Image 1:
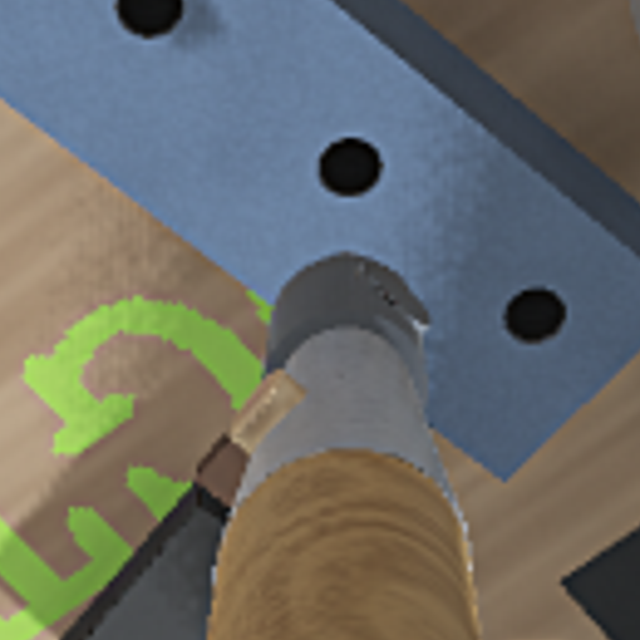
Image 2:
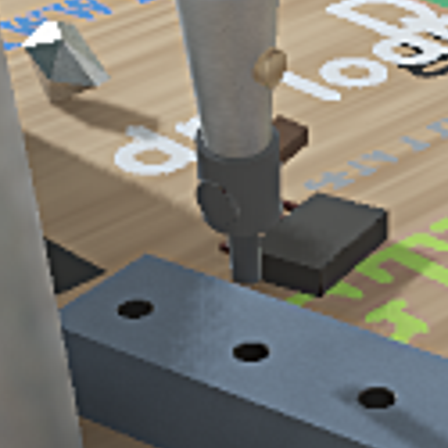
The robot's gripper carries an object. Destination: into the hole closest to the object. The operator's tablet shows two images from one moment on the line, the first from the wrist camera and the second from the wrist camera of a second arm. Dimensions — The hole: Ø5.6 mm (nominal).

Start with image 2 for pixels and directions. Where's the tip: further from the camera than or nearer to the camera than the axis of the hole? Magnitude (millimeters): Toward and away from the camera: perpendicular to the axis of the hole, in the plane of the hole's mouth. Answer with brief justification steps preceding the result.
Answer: Image 2: tip at (246, 275), hole at (251, 351)
Image 1: tip at (345, 277), hole at (349, 167)
Let g be the gap along the axis, d the offset away from image 2's camera, and s the offset to the right in image 2
s ≈ 0.2 mm
In image 2 it looks 11.7 mm out along the axis: 0.85 g + 0.53 d = 11.7
In image 1 it looks 9.5 mm out along the axis: 0.43 g + 0.9 d - 0.04 s = 9.5
Solving: g = 10.2 mm, d = 5.7 mm
Final answer: further, 5.7 mm
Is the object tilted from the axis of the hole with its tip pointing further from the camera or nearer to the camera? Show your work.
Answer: If it were straight, the object would be seen about 61° from end-on
It's seen about 50° from end-on
Its rear end leans 61 - 50 = 11° nearer to the camera, so its tip points further from the camera
Final answer: further
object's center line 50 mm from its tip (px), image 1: (344, 563)
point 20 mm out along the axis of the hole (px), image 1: (350, 275)
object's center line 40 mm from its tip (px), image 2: (230, 42)
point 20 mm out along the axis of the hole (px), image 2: (242, 236)
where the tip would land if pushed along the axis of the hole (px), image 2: (251, 332)
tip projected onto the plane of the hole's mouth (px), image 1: (345, 222)
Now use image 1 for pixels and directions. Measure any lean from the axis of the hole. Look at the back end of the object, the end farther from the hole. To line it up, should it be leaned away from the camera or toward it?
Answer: Away
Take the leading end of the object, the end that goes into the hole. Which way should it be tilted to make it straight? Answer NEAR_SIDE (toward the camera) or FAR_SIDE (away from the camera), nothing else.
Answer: NEAR_SIDE
